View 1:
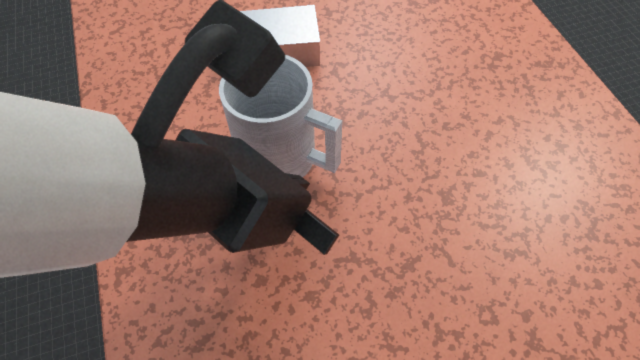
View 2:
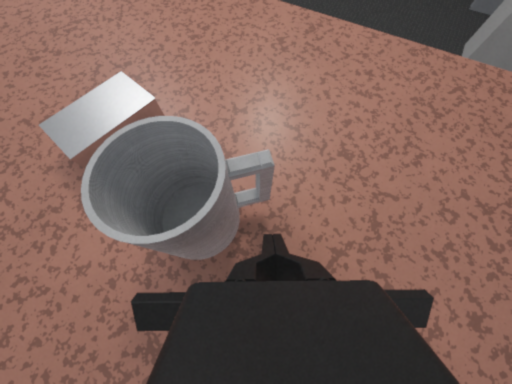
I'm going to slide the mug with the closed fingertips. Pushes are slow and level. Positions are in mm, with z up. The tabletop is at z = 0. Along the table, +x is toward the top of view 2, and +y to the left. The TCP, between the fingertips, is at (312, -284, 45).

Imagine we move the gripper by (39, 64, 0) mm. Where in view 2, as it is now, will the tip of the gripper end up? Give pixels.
(183, 194)

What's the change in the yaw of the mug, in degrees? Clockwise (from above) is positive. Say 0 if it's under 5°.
0

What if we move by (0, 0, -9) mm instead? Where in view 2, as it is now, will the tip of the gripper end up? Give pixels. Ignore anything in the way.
(271, 250)

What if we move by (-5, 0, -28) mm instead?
(270, 259)

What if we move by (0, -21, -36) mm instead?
(295, 253)

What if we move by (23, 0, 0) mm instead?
(271, 214)
